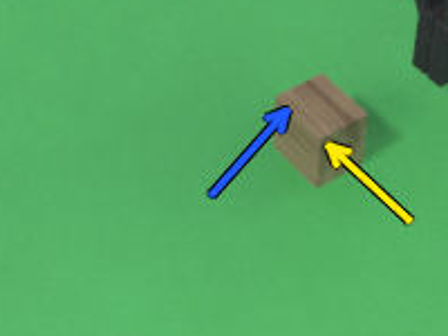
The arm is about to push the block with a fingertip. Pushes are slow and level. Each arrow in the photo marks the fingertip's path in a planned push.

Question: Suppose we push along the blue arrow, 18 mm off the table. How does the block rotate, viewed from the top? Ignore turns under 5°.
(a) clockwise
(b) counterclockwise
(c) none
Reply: a
